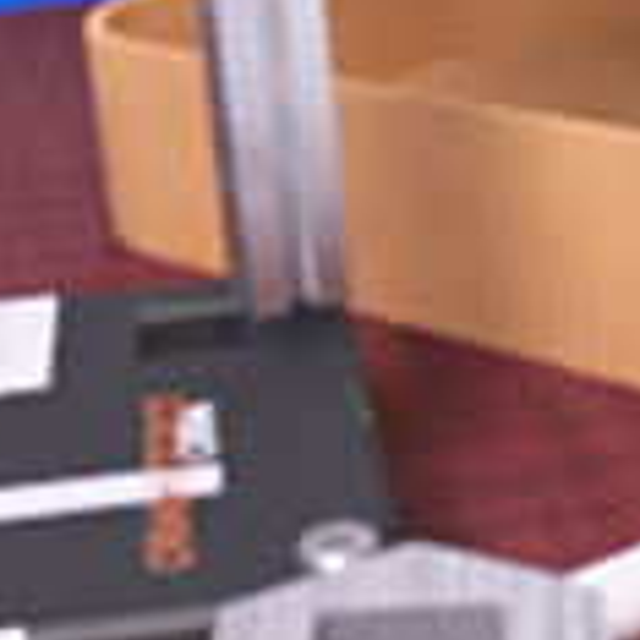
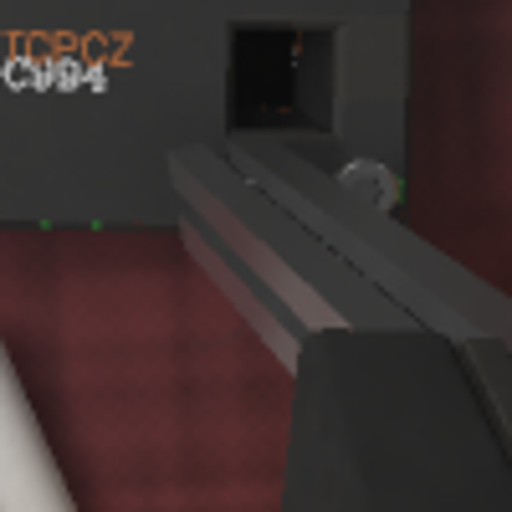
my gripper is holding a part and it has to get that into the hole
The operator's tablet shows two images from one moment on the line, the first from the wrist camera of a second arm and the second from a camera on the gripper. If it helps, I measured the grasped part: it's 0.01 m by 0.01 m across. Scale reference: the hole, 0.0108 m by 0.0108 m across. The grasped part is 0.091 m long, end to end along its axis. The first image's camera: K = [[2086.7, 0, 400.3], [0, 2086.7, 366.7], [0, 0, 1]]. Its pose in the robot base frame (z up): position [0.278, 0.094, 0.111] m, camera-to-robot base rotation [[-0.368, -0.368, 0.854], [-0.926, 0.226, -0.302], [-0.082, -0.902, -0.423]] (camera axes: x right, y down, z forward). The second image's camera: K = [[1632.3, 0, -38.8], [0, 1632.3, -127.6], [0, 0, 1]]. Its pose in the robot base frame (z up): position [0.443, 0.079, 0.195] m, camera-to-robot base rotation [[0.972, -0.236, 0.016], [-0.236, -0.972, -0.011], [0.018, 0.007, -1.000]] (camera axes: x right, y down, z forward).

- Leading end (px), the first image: (289,293)
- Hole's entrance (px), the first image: (192,328)
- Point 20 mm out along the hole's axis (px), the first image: (167,145)
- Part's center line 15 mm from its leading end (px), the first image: (273,149)
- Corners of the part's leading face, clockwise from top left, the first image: (229,287), (323,269), (352,299), (254,318)
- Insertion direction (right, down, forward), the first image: [0.08, 0.90, 0.42]
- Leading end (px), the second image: (222,188)
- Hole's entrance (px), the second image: (285,81)
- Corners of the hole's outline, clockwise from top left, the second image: (236,28), (338,31), (335,133), (233,131)
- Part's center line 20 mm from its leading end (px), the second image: (273,233)
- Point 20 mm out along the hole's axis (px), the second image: (332,110)
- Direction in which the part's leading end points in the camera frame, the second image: [-0.06, -0.01, 1.00]
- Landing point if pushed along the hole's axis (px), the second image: (213,177)
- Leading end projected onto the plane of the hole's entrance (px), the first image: (295,344)
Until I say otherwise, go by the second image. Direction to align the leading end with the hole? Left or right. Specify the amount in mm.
7.6 mm right
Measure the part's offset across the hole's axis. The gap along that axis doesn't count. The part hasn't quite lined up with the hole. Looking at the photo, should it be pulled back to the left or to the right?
It should be pulled back to the right.
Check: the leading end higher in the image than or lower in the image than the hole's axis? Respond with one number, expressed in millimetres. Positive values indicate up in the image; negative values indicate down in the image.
-10.1
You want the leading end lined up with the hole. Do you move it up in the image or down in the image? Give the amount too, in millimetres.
10.1 mm up
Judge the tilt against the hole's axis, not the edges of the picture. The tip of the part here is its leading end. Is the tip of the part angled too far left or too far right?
Too far left
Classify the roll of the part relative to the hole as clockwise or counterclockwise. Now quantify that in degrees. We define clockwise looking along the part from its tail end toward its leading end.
13° counterclockwise
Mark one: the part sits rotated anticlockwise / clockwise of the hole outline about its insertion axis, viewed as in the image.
anticlockwise
